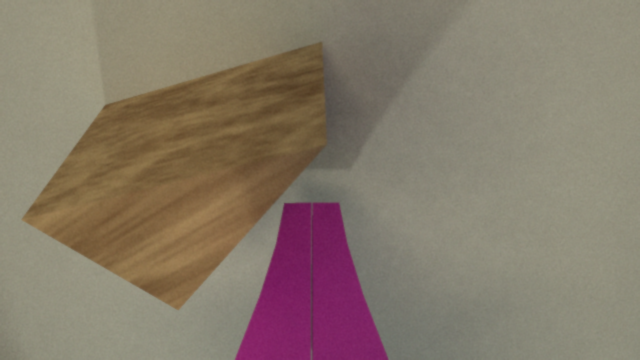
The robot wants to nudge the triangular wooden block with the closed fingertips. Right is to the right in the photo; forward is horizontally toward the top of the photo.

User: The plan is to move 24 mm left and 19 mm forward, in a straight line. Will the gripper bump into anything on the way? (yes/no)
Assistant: yes

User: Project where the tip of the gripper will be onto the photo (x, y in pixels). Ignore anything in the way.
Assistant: [193, 163]

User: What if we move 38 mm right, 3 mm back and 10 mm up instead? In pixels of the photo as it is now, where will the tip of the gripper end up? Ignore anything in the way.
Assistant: [485, 268]

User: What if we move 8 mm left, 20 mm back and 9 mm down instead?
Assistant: [284, 252]

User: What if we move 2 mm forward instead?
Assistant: [311, 221]

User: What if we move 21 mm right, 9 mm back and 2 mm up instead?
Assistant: [396, 256]
